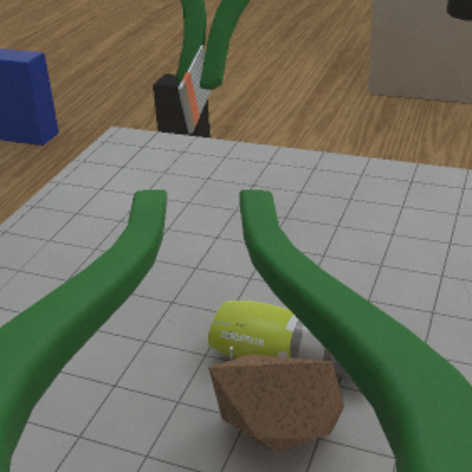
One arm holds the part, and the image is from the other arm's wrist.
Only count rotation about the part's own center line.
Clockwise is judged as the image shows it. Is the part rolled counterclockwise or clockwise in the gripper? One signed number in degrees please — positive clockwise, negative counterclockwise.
-6
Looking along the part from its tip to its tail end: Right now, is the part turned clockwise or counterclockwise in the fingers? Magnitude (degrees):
6° counterclockwise
